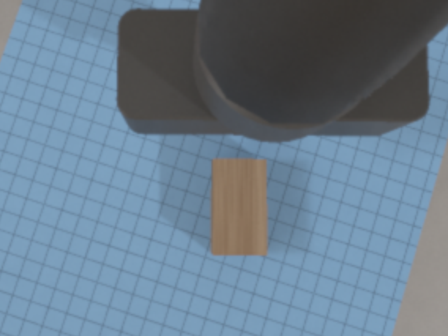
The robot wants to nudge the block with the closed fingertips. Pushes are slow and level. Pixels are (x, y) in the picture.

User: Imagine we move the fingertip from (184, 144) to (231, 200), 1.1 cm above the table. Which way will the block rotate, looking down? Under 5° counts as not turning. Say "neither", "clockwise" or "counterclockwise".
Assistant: clockwise
